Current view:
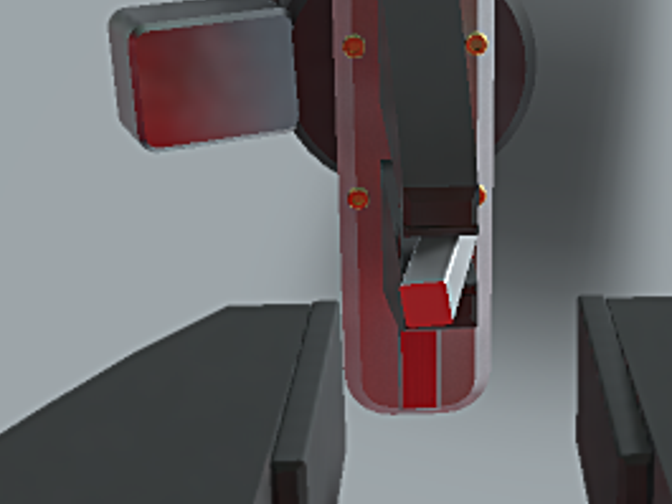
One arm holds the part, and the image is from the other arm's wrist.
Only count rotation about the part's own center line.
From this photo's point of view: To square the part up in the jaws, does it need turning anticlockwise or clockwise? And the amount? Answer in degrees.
Clockwise, 9.0°
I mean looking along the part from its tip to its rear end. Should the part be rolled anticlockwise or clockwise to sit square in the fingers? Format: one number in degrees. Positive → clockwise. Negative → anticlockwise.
9.0
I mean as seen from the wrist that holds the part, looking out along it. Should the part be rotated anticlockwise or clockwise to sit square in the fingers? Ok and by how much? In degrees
Anticlockwise, 9.0°
